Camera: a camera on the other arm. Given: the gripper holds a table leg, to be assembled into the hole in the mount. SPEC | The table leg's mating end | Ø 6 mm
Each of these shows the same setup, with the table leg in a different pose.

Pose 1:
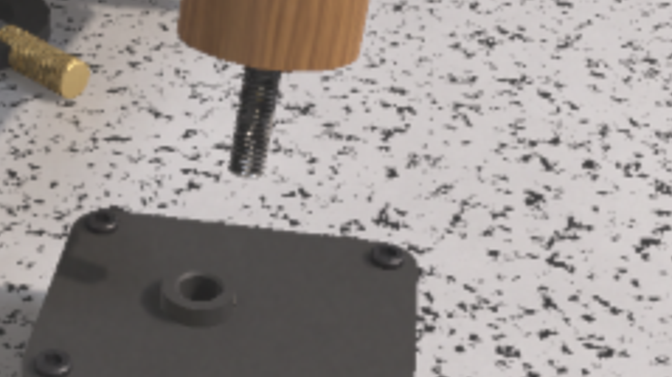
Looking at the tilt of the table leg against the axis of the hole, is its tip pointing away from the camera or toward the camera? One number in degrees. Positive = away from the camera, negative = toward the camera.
-10
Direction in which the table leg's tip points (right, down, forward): [-0.09, 0.87, 0.48]
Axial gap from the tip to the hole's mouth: 22.6 mm

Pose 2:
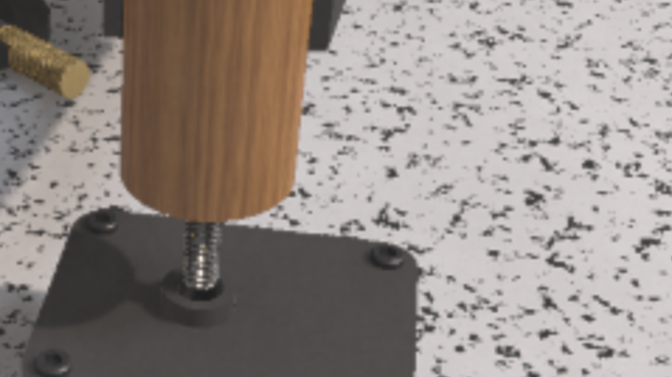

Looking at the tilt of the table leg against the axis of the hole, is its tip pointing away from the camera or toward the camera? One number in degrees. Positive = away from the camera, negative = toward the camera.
0
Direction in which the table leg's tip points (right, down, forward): [0.01, 0.78, 0.62]
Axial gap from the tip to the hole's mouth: 1.4 mm

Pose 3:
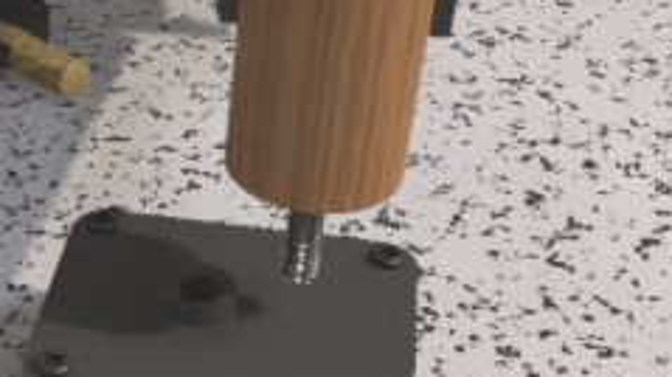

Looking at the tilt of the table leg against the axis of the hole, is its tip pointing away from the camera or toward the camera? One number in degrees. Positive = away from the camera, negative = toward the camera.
0
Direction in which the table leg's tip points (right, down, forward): [0.00, 0.78, 0.62]
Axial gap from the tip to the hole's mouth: 4.8 mm

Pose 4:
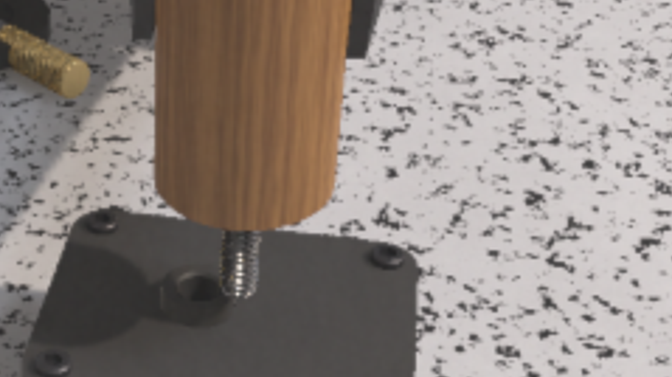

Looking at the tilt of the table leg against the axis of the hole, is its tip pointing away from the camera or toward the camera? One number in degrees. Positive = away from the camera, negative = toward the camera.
1
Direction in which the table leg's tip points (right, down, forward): [0.04, 0.78, 0.63]
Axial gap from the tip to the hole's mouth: 3.8 mm

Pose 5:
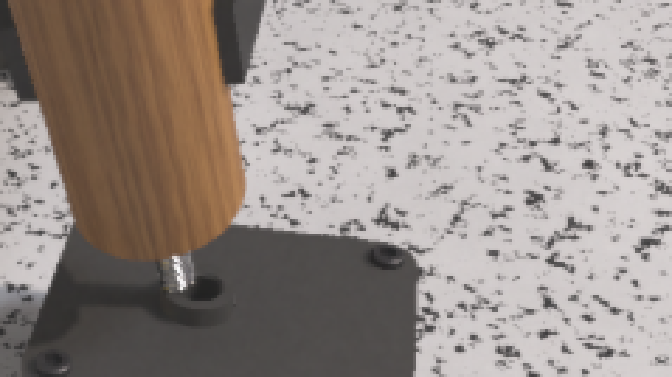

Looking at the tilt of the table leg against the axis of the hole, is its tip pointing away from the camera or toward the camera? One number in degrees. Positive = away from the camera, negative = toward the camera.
13
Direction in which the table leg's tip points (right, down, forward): [0.21, 0.62, 0.76]
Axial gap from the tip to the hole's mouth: 0.9 mm
